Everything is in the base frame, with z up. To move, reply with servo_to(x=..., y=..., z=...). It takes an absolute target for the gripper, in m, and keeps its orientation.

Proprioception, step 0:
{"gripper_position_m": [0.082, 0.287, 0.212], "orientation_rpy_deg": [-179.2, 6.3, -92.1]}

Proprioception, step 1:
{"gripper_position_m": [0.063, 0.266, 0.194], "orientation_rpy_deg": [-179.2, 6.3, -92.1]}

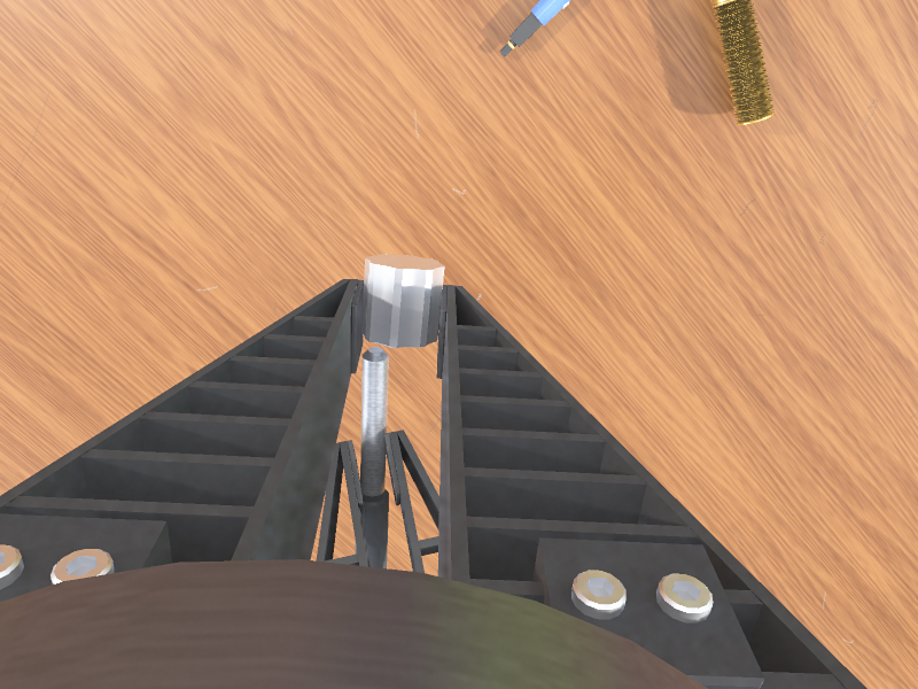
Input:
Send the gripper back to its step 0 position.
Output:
servo_to(x=0.082, y=0.287, z=0.212)
